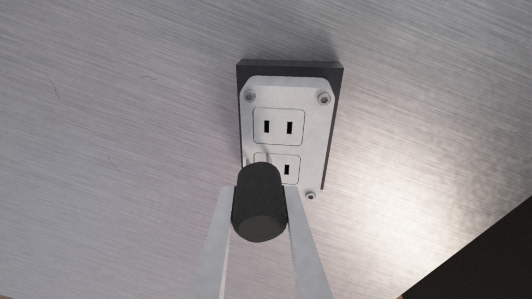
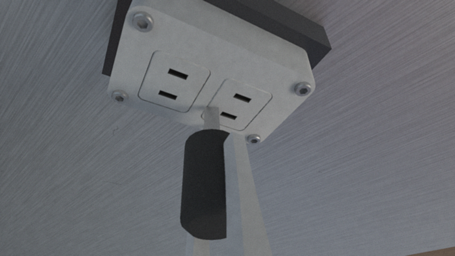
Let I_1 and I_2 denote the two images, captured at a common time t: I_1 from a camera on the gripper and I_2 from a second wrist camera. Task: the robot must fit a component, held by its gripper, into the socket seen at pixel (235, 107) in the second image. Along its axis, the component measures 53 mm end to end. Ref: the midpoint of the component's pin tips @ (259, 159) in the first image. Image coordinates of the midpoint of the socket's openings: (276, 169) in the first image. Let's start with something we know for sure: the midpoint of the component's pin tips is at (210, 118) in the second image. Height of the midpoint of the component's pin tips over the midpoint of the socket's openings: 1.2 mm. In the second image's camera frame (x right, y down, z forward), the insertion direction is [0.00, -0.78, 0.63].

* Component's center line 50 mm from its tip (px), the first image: (259, 224)
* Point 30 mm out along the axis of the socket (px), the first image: (272, 203)
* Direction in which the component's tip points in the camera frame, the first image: [-0.02, -0.52, 0.86]
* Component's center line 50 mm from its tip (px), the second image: (213, 220)
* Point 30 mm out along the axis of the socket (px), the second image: (236, 166)
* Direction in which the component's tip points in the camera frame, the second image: [-0.06, -0.69, 0.72]
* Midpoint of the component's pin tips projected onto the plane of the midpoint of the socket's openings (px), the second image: (210, 116)
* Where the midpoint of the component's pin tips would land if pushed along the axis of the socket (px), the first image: (259, 158)

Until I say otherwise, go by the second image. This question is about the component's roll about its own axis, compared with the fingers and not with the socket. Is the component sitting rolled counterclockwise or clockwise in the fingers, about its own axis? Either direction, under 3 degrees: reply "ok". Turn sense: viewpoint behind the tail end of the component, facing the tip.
Counterclockwise

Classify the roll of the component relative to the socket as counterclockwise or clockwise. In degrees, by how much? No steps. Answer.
Counterclockwise, 22 degrees

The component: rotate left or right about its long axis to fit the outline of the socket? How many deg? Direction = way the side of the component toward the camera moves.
Right, 22 degrees

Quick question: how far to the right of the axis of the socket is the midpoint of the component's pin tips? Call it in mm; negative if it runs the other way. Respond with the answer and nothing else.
-10.9

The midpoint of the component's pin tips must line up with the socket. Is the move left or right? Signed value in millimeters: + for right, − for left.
+10.9

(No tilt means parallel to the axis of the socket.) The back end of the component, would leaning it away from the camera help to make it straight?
Yes

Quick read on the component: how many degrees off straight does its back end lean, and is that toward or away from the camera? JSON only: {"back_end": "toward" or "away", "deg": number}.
{"back_end": "toward", "deg": 7}

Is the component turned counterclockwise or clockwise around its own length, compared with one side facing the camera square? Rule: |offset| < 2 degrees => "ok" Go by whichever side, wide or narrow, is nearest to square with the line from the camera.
Clockwise

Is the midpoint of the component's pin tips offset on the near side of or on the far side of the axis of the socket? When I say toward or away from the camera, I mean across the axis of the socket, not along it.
Far side

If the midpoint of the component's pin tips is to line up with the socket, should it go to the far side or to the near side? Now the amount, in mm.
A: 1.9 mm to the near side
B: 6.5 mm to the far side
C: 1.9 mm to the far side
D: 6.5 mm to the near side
D

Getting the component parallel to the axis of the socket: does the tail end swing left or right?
Left

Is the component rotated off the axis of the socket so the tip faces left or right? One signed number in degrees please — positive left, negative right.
+3
